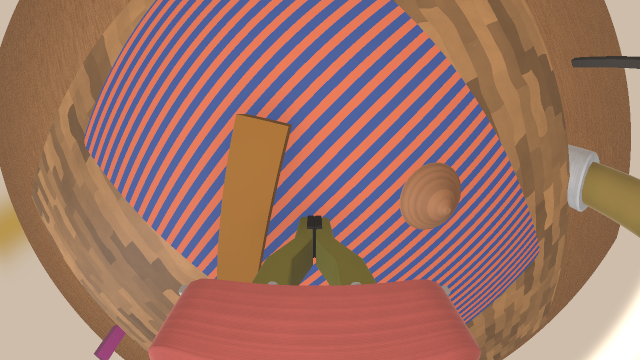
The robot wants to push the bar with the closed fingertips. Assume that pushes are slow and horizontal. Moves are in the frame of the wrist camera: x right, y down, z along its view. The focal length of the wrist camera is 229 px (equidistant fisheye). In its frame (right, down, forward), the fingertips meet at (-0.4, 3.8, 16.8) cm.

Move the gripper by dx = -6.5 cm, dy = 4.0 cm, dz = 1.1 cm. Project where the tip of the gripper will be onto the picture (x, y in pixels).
(240, 270)

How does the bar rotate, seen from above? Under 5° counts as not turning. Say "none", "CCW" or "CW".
CW

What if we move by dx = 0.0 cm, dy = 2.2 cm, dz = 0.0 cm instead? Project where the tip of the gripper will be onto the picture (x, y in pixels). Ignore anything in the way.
(314, 258)

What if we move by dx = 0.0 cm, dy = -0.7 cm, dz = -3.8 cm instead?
(312, 233)

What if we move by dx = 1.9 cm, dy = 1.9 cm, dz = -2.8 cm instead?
(342, 268)

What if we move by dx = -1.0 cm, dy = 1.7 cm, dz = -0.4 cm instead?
(301, 254)

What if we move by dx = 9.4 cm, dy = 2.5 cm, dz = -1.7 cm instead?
(437, 262)

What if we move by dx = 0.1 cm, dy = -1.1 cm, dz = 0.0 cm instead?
(315, 215)

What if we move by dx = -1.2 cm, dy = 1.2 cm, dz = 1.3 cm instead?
(299, 241)

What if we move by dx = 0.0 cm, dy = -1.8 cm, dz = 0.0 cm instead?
(314, 207)
